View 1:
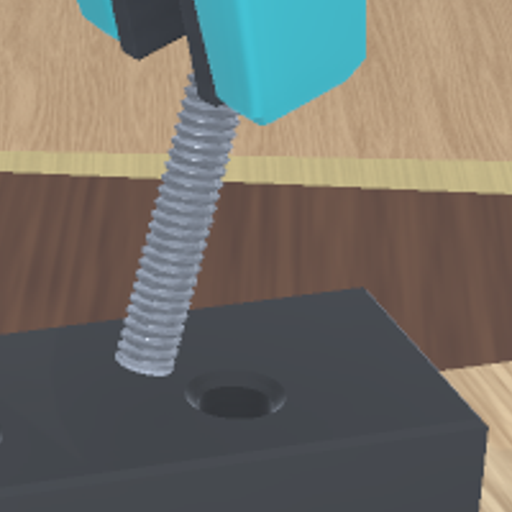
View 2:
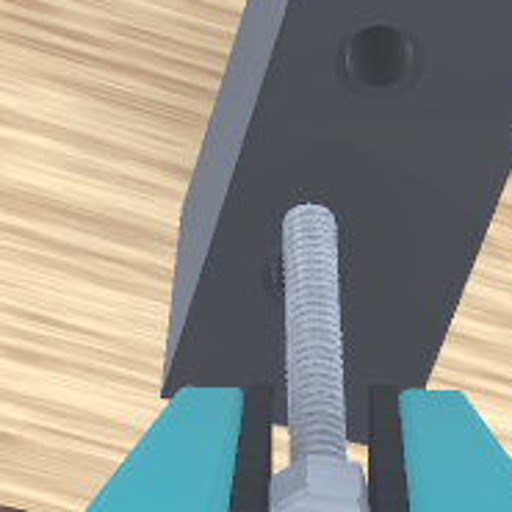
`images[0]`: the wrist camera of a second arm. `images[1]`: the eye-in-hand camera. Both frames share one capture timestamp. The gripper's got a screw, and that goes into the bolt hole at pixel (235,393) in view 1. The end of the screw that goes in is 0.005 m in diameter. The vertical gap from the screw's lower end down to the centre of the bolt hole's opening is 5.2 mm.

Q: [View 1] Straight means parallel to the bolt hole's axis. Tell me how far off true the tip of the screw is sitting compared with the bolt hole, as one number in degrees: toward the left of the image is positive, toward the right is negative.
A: 12°
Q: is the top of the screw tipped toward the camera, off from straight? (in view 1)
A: no
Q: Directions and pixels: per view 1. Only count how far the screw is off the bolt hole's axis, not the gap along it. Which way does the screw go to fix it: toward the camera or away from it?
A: Away from the camera, 5.2 mm.
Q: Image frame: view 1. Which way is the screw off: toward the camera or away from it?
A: Toward the camera, 5.2 mm.
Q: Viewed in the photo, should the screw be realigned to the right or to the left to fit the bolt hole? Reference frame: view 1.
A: Right
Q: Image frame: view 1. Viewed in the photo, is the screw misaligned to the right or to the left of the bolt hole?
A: Left
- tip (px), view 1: (143,365)
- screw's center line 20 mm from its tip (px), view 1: (206,128)
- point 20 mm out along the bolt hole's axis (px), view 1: (247,173)
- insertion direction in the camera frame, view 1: [0.01, 0.86, 0.50]
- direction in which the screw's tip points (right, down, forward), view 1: [-0.22, 0.91, 0.34]
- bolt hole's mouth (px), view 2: (303,276)
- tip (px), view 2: (309,220)
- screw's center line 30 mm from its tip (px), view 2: (319,482)
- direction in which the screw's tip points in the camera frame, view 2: [-0.08, -0.68, 0.73]
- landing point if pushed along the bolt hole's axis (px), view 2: (308,194)
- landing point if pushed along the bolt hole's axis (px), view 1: (141,420)
